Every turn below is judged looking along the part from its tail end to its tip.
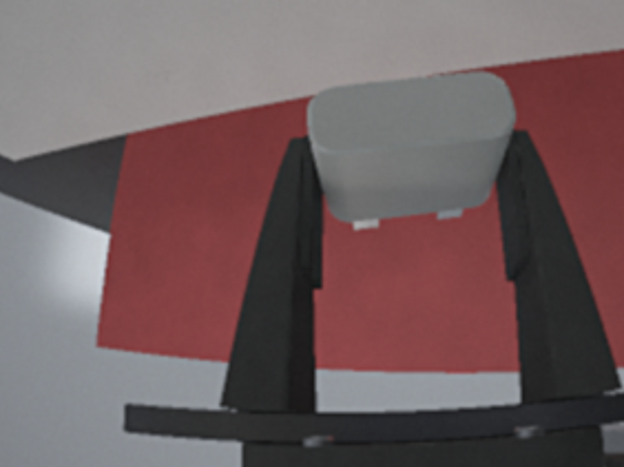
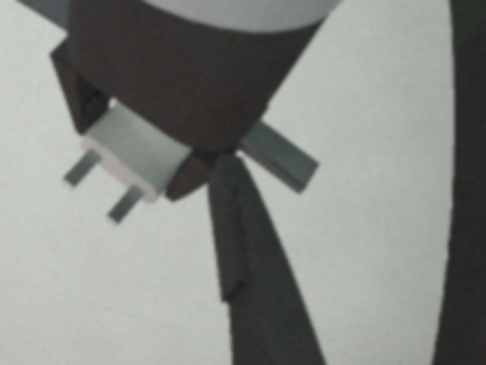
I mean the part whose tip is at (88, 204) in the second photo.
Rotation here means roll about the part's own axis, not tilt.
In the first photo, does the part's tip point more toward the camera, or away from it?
Away
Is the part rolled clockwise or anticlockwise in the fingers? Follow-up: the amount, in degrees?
Anticlockwise, 6°
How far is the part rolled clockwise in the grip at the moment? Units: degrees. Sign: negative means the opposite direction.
-6
